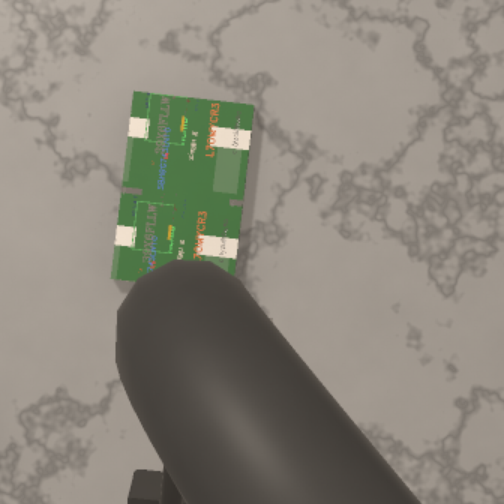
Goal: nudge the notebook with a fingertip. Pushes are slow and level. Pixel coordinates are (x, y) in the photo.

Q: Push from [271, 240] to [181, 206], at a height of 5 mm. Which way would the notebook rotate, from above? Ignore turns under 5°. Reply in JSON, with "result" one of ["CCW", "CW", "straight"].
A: {"result": "CW"}
